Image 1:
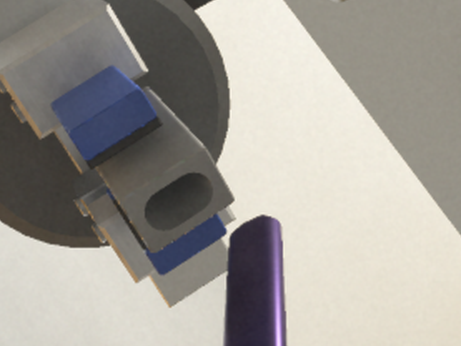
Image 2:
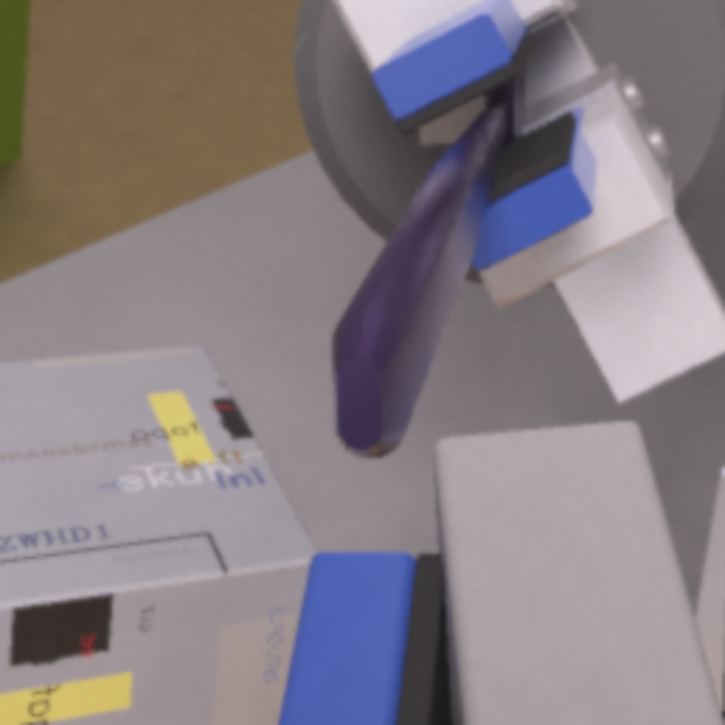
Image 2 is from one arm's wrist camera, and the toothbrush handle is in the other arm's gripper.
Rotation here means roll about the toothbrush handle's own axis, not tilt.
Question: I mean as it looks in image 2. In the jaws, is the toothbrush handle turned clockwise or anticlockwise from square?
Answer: Clockwise

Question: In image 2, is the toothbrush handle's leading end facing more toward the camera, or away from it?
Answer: Toward
